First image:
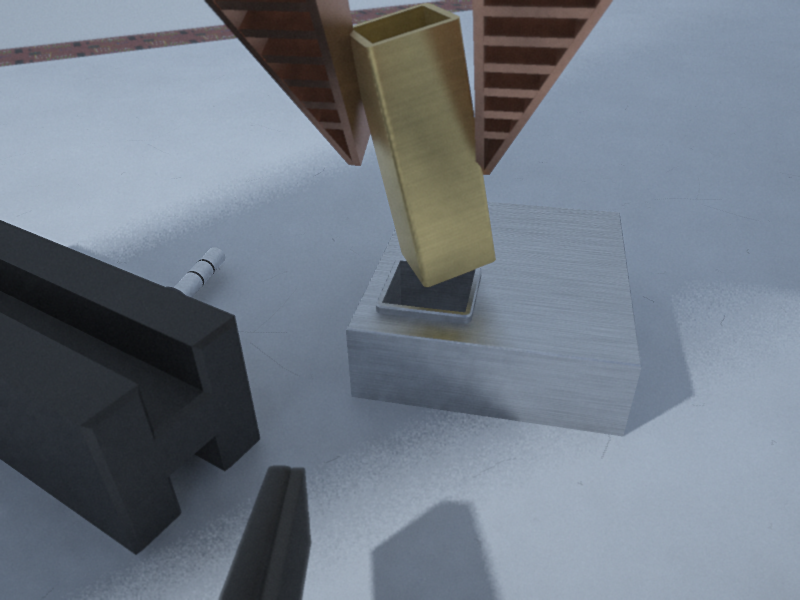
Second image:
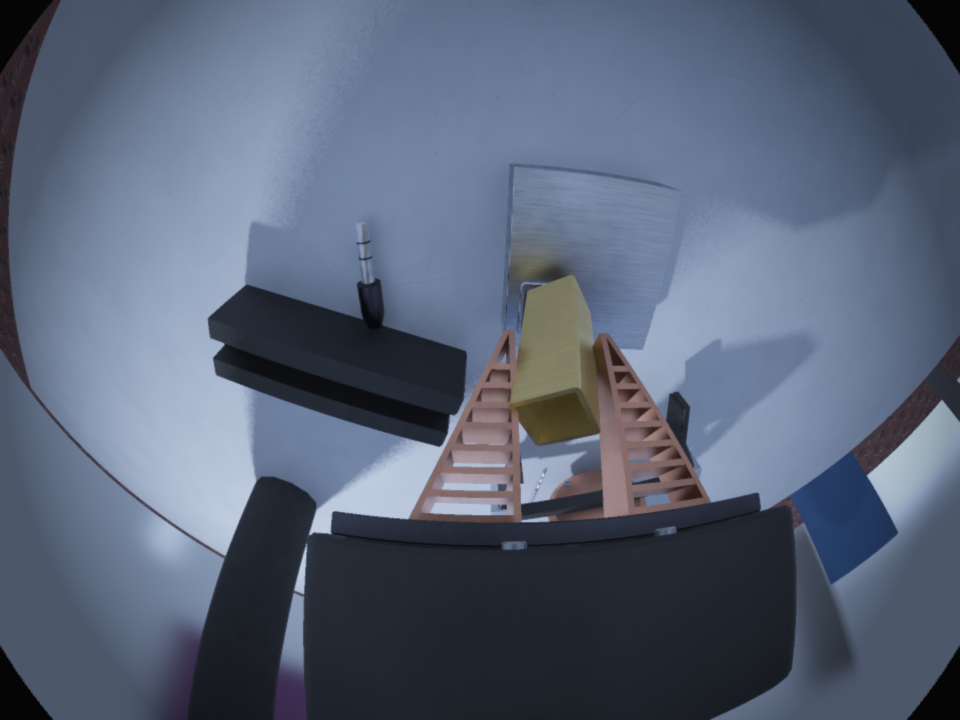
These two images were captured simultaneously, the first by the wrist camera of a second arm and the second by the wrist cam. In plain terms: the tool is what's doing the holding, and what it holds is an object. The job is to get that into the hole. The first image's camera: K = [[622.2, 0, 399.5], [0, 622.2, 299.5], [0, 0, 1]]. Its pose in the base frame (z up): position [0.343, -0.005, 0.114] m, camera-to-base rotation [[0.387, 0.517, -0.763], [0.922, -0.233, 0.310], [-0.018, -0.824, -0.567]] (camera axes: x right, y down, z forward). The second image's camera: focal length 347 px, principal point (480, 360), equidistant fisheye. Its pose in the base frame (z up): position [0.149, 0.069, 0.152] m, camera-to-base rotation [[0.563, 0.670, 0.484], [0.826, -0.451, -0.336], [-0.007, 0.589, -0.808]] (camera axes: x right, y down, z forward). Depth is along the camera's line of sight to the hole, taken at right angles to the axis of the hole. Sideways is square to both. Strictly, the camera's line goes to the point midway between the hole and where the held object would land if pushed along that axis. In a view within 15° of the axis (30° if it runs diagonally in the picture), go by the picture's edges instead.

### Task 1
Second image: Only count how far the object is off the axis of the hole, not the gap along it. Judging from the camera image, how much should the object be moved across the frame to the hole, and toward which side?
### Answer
6 mm toward the left
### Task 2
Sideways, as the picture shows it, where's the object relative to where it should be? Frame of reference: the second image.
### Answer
Too far right
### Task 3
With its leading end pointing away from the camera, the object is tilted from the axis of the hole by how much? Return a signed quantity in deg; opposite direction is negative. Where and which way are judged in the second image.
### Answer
-1
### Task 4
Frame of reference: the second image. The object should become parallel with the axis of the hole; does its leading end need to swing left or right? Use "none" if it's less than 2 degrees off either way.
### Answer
Left
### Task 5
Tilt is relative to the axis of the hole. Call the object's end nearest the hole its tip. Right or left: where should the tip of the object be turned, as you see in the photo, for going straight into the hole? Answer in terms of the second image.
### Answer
left
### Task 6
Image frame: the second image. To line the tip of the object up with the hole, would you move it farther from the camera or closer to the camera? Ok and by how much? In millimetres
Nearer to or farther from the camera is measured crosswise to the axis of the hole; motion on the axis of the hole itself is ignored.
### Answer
Farther, 4 mm
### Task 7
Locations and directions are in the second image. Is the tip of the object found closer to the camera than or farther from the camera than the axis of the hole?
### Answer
Closer
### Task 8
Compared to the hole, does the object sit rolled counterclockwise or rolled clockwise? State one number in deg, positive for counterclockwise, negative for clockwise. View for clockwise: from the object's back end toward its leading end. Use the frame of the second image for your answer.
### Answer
31
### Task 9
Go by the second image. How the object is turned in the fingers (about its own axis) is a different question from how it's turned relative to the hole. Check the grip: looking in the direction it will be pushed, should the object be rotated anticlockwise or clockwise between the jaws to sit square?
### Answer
It should be rotated clockwise between the jaws.
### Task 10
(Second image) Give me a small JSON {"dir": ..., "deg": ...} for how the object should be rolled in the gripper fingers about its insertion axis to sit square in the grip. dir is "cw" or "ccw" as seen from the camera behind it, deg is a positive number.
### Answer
{"dir": "cw", "deg": 32}
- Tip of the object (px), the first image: (446, 255)
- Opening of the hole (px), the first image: (430, 284)
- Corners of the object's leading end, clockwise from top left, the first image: (399, 251), (466, 226), (497, 260), (425, 288)
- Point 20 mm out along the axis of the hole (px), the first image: (431, 215)
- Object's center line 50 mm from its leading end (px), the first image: (407, 66)
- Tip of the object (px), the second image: (559, 303)
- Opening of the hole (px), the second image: (547, 310)
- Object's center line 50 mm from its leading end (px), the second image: (557, 395)
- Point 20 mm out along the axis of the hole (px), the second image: (556, 336)
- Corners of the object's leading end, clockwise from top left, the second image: (526, 291), (573, 274), (591, 315), (546, 329)
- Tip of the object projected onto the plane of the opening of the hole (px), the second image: (556, 297)
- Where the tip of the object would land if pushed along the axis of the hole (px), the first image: (446, 273)
